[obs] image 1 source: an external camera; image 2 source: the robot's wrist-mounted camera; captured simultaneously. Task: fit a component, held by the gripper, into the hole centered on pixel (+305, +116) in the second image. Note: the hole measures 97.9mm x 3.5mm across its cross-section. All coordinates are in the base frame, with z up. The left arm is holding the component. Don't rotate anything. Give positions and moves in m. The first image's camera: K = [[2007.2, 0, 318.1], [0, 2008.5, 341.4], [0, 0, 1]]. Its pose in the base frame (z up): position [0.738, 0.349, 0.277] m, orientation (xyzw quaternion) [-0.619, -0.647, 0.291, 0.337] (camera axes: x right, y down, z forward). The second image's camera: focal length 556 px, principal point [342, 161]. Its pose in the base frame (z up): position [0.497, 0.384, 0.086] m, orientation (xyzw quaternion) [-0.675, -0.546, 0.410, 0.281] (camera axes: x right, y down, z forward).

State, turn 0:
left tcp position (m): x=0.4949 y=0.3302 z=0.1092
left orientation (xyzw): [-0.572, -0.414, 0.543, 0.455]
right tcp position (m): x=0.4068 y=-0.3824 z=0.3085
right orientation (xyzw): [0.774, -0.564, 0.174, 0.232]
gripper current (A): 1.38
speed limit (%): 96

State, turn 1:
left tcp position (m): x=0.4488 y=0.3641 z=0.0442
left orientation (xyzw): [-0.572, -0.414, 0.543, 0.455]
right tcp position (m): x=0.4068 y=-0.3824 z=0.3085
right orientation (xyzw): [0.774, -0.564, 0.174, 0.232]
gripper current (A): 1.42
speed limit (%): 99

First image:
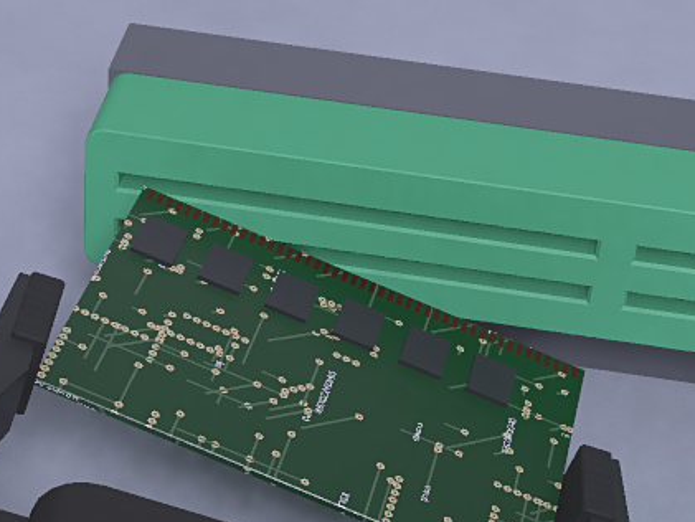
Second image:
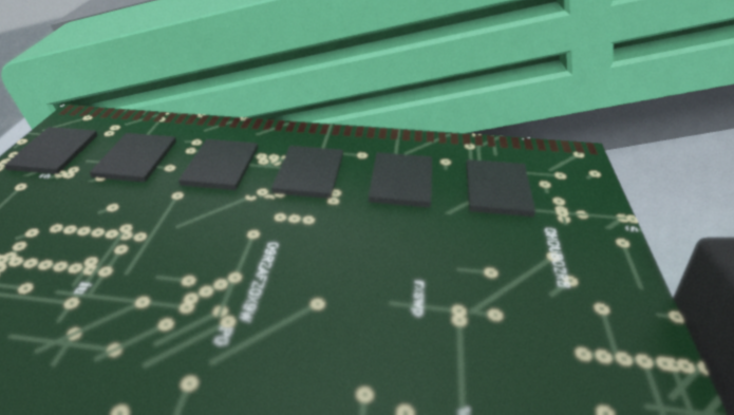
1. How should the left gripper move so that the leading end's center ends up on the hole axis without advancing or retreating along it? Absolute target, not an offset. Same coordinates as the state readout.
x=0.4483 y=0.3604 z=0.0421

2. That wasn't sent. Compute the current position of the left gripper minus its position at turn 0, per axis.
x=-0.0461 y=0.0339 z=-0.0650

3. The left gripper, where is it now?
x=0.4488 y=0.3641 z=0.0442
